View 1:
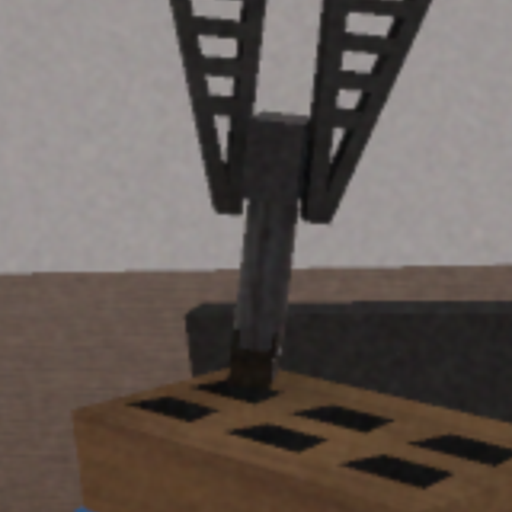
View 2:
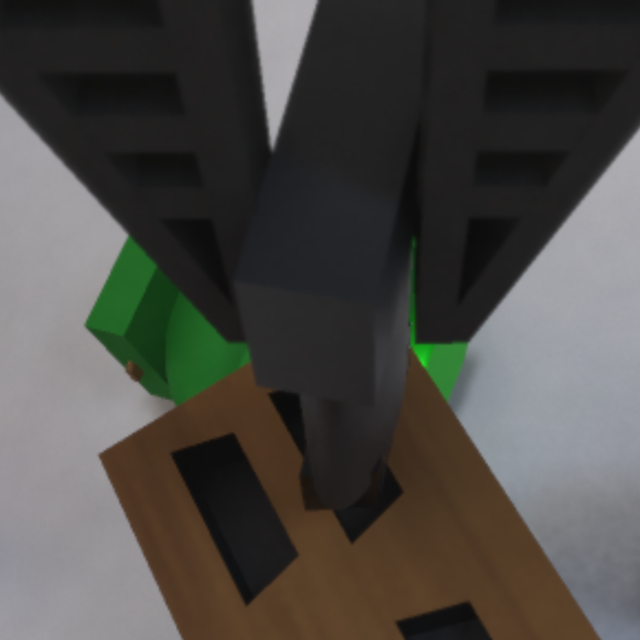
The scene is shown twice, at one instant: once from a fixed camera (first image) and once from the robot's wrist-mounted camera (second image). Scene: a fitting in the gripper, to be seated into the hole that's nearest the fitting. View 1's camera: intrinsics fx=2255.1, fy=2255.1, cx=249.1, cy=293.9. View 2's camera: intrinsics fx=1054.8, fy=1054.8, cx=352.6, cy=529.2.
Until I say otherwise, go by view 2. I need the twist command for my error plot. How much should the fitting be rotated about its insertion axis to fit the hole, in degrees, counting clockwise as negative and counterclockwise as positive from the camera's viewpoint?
39°

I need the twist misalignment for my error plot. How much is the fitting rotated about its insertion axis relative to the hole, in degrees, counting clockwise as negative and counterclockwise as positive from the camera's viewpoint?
-39°

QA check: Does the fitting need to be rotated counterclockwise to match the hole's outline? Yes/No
Yes

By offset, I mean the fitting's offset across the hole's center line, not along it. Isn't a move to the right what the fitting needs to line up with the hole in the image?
No

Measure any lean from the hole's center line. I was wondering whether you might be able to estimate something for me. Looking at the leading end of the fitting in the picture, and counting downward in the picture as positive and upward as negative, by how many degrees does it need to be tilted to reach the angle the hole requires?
-2°

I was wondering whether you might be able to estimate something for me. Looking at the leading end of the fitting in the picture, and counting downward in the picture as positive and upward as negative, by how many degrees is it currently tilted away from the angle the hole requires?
+2°

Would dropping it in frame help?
Yes

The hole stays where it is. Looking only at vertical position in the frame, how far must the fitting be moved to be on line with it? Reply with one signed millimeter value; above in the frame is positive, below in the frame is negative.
-1.0 mm

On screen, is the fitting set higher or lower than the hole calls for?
higher

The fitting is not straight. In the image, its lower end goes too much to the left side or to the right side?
left
